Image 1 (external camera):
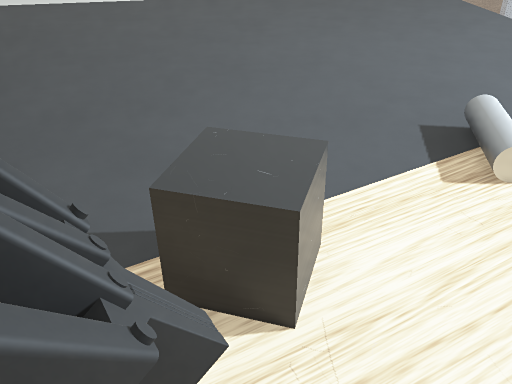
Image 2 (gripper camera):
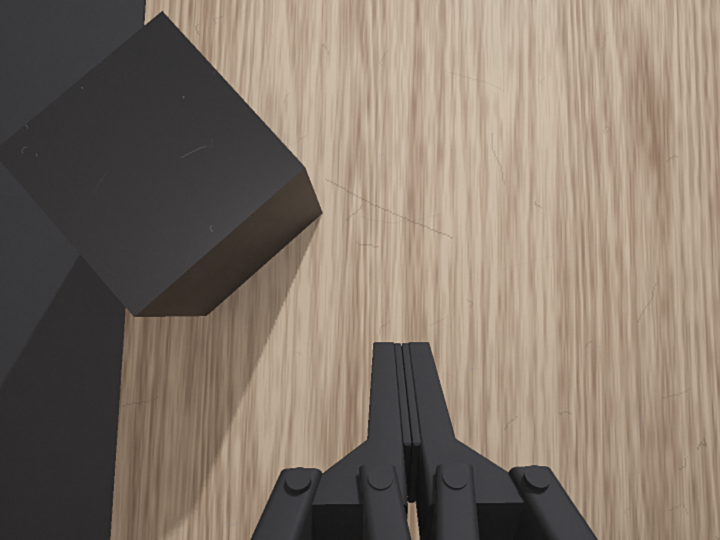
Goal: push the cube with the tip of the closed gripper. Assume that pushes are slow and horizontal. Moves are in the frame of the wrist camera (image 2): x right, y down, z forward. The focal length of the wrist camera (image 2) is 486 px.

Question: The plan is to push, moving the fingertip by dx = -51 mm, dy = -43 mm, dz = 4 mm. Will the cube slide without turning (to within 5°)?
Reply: Yes.

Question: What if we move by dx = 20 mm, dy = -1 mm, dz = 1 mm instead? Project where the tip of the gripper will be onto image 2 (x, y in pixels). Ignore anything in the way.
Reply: (471, 366)

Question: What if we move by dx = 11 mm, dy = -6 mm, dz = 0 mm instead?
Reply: (442, 350)

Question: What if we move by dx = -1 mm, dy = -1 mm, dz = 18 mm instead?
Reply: (392, 354)

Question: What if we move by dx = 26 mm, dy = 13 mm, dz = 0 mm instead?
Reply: (497, 420)

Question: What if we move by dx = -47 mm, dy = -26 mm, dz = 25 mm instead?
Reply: (245, 272)

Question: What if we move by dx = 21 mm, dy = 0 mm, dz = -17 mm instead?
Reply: (496, 388)
